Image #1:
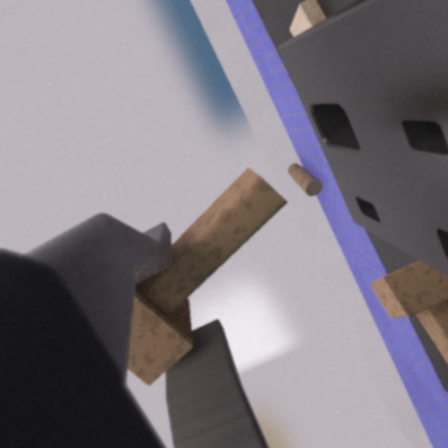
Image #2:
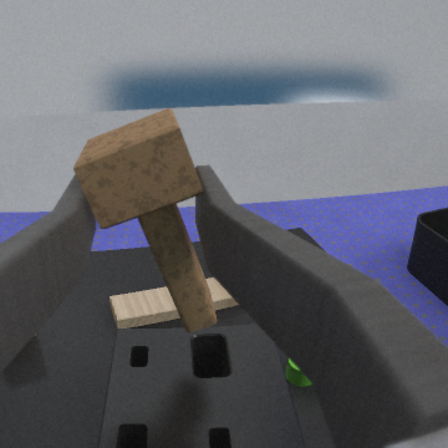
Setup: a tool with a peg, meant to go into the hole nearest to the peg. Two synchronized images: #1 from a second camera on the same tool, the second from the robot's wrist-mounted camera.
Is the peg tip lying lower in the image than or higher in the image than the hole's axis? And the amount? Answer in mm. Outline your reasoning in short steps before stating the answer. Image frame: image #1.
Tip at (266, 183), hole at (332, 127)
Gap along the axis ≈ 23.2 mm
Pushed straight in, it lands at (341, 144)
Its miss has a component of 19.4 px toward the bottom of the picture
Scale that way ≈ 3.48 px/mm
Offset = 19.4 / 3.48 = 5.6 mm
=> lower, 5.6 mm
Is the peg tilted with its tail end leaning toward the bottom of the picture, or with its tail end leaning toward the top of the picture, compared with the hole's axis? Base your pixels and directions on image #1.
down
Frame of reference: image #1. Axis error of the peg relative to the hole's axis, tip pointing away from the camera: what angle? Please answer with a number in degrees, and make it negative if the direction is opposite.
-6
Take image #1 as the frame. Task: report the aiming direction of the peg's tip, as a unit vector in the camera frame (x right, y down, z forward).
[0.66, -0.70, -0.27]
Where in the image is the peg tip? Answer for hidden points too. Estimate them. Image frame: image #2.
(198, 310)
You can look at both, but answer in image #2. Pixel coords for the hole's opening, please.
(210, 354)
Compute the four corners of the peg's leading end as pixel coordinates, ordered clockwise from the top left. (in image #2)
(181, 298), (209, 288), (217, 323), (186, 333)
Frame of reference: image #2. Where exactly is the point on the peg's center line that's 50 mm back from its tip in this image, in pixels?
(148, 187)
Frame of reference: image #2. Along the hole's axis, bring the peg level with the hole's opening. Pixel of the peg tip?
(196, 357)
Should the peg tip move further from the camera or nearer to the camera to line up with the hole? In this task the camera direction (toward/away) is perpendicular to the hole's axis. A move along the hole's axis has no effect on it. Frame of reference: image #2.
further
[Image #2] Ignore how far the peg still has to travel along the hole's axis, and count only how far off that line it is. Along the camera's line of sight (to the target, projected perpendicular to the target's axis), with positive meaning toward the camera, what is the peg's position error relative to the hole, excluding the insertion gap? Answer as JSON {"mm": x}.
{"mm": 1.7}
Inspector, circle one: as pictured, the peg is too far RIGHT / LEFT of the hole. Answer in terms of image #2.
Left
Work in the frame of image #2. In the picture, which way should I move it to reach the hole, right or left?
right
